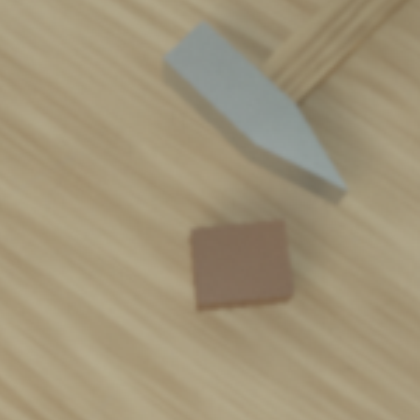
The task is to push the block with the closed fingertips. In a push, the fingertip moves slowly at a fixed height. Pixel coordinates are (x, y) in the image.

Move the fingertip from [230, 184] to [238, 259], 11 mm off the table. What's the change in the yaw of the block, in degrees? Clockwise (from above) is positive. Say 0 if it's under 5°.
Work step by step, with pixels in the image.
In the image, it goes mostly down.
The center of mass is at [239, 266].
The push's line passes through the center of mass.
Pushing down, through the center of mass, slides it with almost no turn.
Answer: 0
